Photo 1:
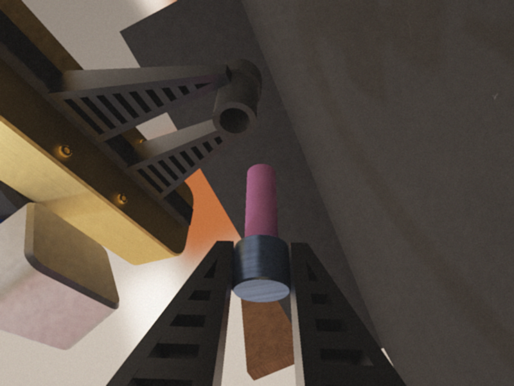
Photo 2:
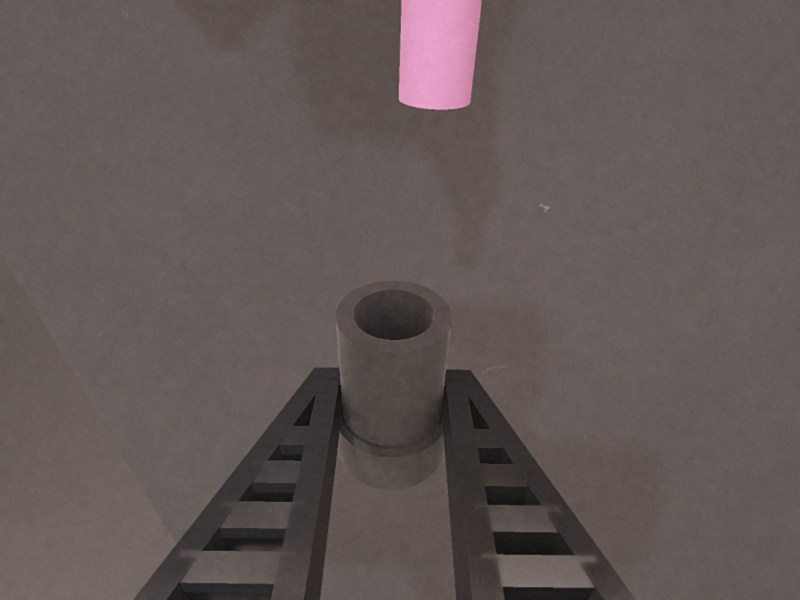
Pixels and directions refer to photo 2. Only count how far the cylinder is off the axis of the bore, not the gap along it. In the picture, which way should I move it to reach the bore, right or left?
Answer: left
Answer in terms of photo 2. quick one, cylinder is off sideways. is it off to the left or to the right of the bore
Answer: to the right
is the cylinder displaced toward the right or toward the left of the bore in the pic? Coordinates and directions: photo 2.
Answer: toward the right
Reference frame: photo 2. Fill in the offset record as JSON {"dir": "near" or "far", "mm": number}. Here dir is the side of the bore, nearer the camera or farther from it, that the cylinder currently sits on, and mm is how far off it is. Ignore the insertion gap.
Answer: {"dir": "far", "mm": 10.4}
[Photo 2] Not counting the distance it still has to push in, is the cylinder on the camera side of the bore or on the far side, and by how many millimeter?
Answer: On the far side, 10.4 mm.
